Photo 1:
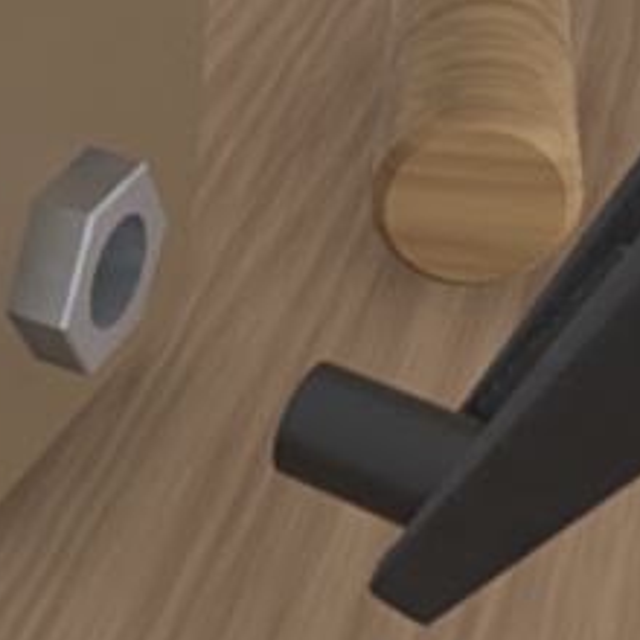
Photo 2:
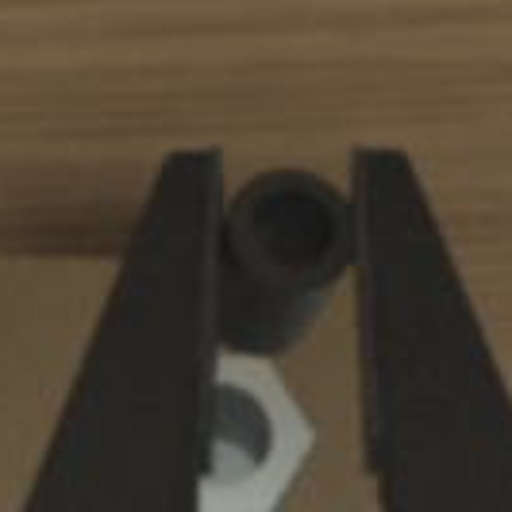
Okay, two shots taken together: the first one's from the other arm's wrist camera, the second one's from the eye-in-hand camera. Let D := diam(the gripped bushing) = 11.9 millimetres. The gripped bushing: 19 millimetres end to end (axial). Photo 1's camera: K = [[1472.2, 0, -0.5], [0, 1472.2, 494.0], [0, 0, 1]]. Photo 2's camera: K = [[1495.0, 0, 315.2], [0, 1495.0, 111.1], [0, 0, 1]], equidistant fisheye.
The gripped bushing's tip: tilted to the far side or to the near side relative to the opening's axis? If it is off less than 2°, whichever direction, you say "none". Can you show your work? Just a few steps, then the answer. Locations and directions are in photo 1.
Tip at (304, 417)
10 mm back along its center line: (398, 457)
If it were straight, that would be at (403, 451)
The difference has a component of 1.9 px to the near side
At about 1.92 px/mm, that's 1.9 / 1.92 = 1.0 mm
Its back end leans asin(1.0 / 10) = 6° that way, so its tip points to the far side
Answer: Far side
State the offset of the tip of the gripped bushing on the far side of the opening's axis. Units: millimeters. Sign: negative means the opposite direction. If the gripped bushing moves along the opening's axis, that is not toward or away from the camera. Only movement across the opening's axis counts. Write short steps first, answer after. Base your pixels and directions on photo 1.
Photo 1: tip at (304, 417), opening at (118, 272)
Photo 2: tip at (257, 301), opening at (217, 434)
Let g be the gap along the axis, d the offset away from photo 1's camera, and s the offset downward in photo 1
s ≈ 7.9 mm
In photo 1 it looks 21.3 mm out along the axis: 0.93 g + 0.38 d - 0.01 s = 21.3
In photo 2 it looks 2.6 mm across the axis (right is positive): -0.83 d + 0.56 s = 2.6
Solving: g = 22.1 mm, d = 2.2 mm
Answer: 2.2
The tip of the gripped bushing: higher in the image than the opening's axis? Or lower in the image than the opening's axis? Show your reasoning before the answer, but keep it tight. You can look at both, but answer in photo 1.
Tip at (304, 417), opening at (118, 272)
Gap along the axis ≈ 22.2 mm
Pushed straight in, it lands at (101, 349)
Its miss has a component of 78.1 px toward the bottom of the picture
Scale that way ≈ 9.92 px/mm
Offset = 78.1 / 9.92 = 7.9 mm
Answer: Lower
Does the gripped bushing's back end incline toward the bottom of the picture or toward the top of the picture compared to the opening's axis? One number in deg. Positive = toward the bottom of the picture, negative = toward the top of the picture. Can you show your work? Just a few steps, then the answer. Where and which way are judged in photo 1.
Tip at (304, 417)
10 mm back along its center line: (398, 457)
If it were straight, that would be at (403, 451)
The difference has a component of 7.3 px toward the bottom of the picture
At about 10.73 px/mm, that's 7.3 / 10.73 = 0.7 mm
Its back end leans asin(0.7 / 10) = 4° that way, so its tip points toward the top of the picture
Answer: 4
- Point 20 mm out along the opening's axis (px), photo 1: (304, 330)
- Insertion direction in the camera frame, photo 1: [-0.85, -0.34, 0.40]
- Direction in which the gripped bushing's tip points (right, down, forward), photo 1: [-0.78, -0.40, 0.48]
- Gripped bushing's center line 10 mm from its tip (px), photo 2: (275, 264)
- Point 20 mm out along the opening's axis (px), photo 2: (223, 379)
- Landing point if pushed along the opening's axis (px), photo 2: (247, 371)
